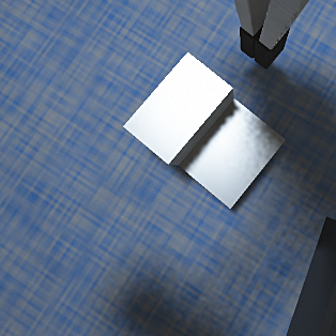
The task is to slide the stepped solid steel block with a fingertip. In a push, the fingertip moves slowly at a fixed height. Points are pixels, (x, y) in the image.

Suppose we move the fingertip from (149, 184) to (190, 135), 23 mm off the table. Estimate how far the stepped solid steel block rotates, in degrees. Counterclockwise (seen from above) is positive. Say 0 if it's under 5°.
0
